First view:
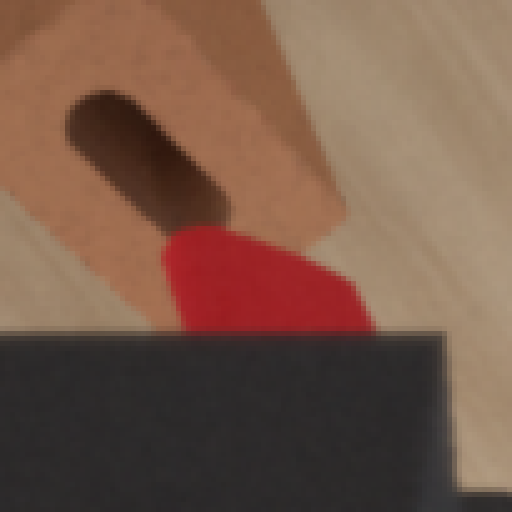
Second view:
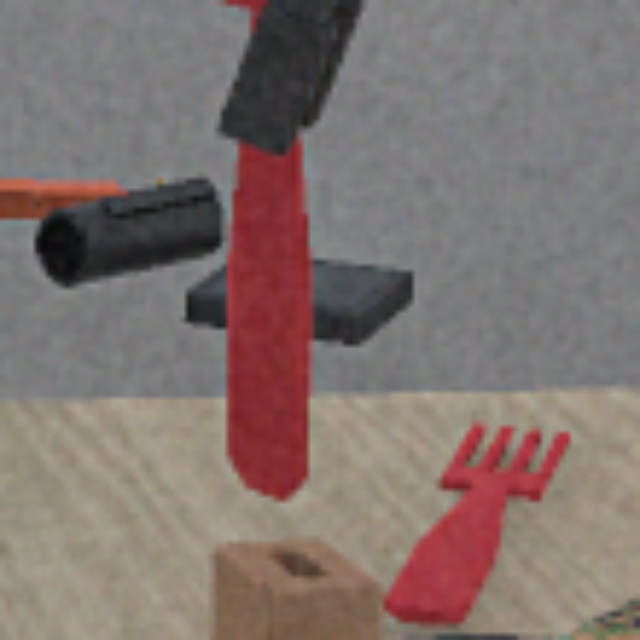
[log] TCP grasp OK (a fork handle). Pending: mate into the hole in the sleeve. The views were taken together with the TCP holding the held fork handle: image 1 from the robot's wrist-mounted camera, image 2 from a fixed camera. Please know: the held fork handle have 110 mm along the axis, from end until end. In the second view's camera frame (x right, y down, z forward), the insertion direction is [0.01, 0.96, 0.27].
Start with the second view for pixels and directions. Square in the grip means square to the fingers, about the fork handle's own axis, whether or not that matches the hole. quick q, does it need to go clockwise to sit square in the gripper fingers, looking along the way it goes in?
no
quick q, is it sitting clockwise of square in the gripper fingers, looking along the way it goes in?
yes
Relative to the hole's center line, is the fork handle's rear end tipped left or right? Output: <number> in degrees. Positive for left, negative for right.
+1
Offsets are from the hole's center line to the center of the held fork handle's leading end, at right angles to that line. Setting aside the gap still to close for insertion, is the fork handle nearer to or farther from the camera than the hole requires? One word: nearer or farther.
farther
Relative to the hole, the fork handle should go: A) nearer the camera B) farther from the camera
A
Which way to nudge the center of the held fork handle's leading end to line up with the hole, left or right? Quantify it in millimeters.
4.6 mm right
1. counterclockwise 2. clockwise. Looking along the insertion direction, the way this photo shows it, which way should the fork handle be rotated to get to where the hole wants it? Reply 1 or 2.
2
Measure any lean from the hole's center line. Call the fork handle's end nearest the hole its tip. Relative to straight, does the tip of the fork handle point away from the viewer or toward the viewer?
away
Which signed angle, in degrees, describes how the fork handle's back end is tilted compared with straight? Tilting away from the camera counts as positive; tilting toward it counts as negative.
-10°
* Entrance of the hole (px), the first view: (150, 170)
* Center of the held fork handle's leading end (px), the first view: (253, 257)
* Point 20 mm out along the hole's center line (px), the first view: (203, 335)
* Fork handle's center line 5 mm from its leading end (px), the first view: (265, 287)
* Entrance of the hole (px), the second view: (297, 564)
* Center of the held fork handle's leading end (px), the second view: (267, 491)
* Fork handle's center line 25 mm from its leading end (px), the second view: (269, 332)
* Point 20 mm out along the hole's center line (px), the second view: (302, 430)
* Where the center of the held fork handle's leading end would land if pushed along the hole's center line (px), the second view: (265, 558)
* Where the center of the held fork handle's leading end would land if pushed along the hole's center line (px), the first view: (224, 178)
